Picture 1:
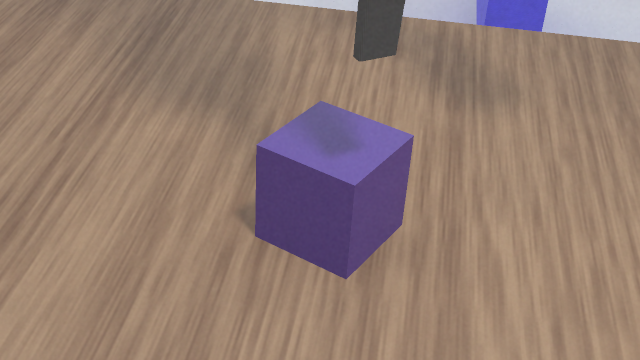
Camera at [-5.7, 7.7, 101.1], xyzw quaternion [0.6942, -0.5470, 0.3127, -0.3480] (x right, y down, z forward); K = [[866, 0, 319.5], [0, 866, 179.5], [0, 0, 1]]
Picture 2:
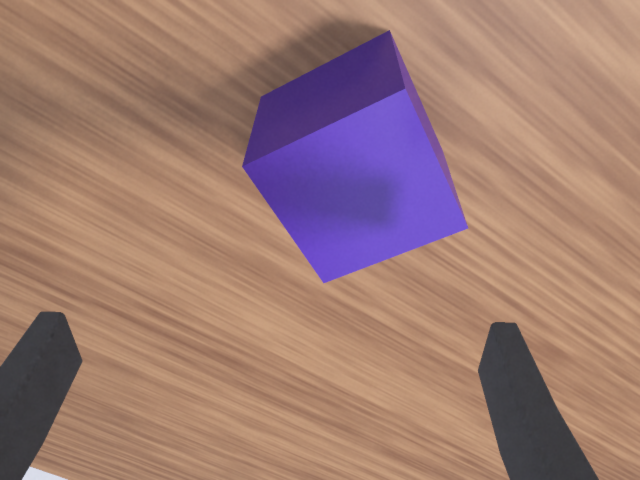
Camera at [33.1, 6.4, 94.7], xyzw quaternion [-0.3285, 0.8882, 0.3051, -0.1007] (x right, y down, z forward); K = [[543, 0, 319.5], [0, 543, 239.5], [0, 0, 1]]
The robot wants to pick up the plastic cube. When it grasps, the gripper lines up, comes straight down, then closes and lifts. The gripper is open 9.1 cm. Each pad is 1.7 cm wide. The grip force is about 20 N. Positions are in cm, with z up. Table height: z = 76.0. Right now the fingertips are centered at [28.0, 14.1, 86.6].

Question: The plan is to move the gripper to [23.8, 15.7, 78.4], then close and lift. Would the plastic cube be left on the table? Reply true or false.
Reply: true

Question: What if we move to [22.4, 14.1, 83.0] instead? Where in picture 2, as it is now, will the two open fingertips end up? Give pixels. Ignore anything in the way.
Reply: [284, 335] and [576, 342]

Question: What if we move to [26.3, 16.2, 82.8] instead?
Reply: [142, 305] and [438, 312]

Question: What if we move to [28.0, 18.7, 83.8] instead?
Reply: [46, 346] and [346, 353]

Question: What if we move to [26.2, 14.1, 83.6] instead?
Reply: [174, 288] and [502, 296]
